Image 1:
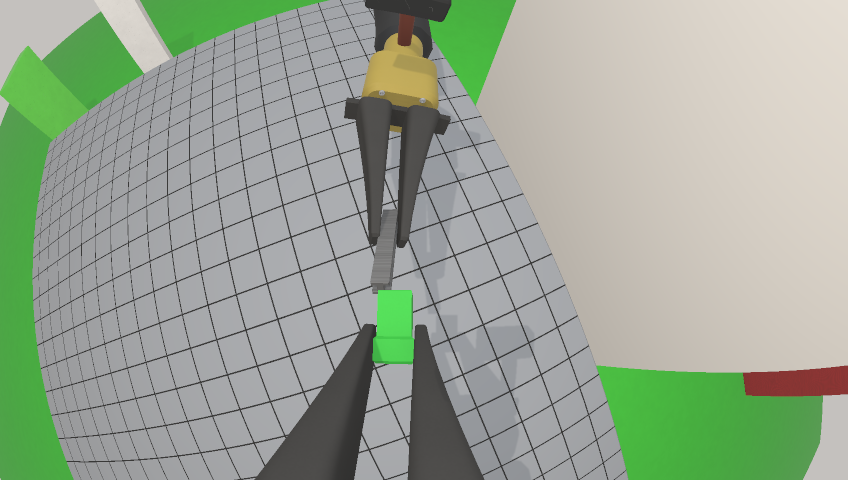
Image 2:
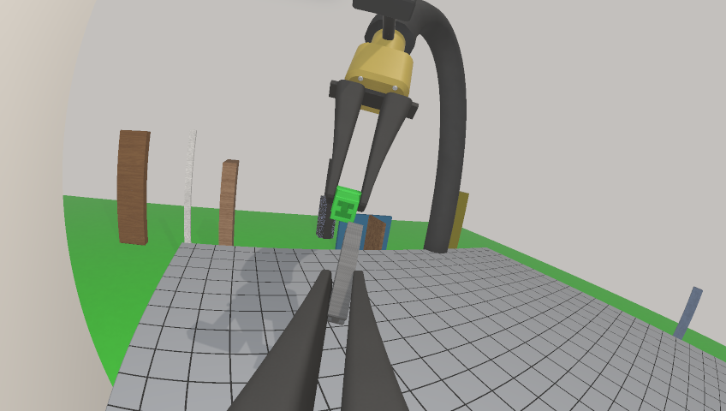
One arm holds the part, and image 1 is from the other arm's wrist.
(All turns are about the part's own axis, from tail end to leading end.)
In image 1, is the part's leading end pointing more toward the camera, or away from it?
toward

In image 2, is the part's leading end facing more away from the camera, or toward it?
away

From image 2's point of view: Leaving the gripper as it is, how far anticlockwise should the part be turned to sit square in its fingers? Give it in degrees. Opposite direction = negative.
15
